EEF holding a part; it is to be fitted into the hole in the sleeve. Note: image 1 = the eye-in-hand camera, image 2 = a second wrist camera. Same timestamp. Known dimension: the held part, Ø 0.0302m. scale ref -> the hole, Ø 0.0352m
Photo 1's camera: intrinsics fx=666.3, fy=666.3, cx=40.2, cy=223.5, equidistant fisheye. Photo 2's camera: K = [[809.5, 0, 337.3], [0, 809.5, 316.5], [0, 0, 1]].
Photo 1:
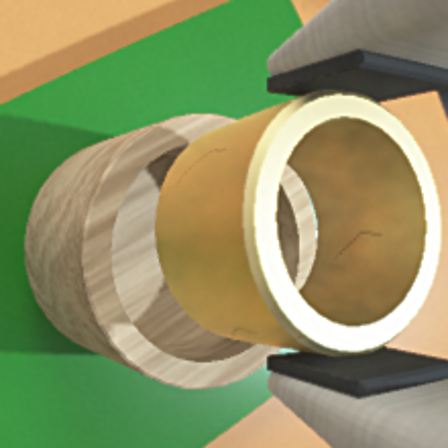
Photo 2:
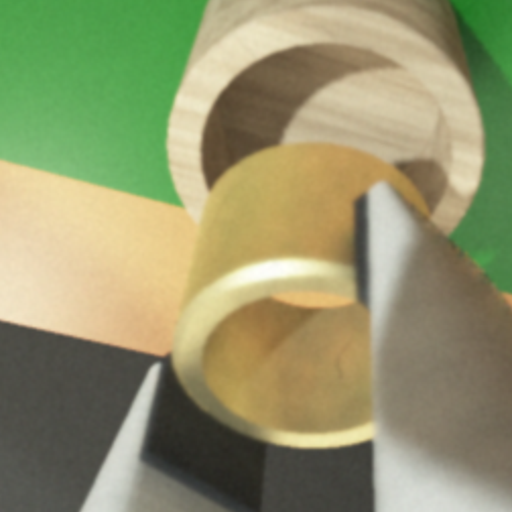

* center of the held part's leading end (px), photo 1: (252, 231)
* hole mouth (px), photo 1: (213, 252)
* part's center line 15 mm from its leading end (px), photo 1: (319, 225)
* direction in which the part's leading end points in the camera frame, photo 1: [-0.26, 0.06, 0.96]
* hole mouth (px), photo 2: (326, 164)
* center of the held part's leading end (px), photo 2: (316, 242)
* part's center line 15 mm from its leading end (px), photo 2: (311, 323)
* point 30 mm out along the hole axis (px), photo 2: (322, 306)
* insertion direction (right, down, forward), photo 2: [0.00, -0.67, 0.75]
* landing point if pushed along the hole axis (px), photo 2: (318, 186)
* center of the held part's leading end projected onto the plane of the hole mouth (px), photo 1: (204, 231)

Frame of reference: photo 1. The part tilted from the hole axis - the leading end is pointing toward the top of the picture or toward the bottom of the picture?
down

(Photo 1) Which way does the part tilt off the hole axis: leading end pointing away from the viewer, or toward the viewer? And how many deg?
away, 1°

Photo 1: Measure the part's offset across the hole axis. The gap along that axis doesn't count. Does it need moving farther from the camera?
Yes.

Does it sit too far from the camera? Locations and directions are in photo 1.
No.

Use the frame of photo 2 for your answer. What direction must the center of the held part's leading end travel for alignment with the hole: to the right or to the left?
right

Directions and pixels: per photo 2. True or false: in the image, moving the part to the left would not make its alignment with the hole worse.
False
